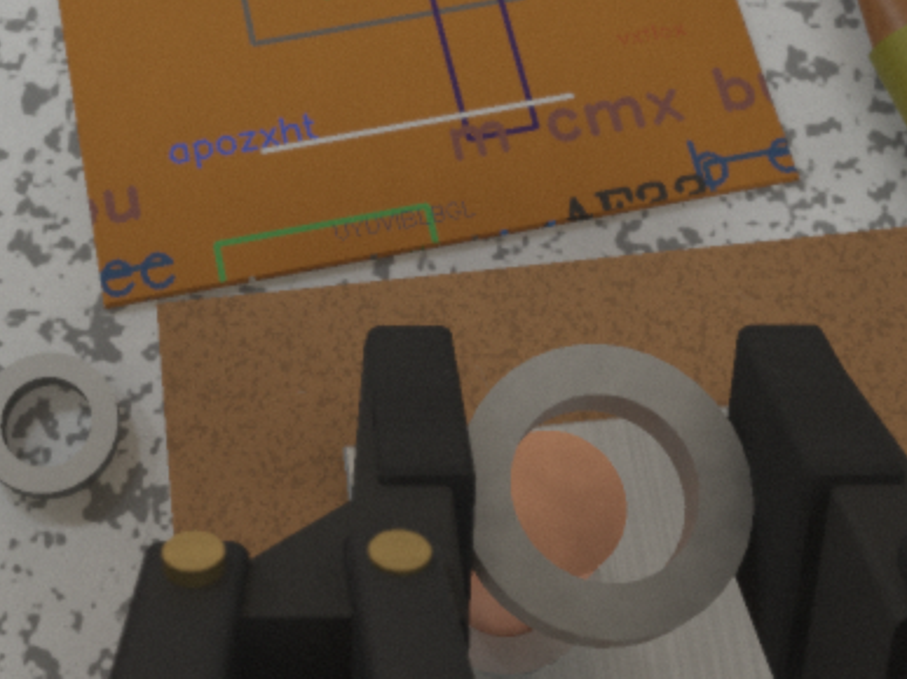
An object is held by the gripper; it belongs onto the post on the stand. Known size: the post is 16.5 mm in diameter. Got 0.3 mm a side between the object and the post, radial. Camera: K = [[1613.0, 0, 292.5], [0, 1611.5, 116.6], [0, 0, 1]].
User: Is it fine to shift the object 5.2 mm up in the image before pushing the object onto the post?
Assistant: Yes. It's already straight, so go ahead.
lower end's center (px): [593, 500]
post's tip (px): [552, 503]
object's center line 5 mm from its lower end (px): [602, 489]
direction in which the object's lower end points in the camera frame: [0.00, 0.42, 0.91]
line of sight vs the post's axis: 14 deg
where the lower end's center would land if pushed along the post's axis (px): [551, 551]
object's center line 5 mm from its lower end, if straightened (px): [602, 489]
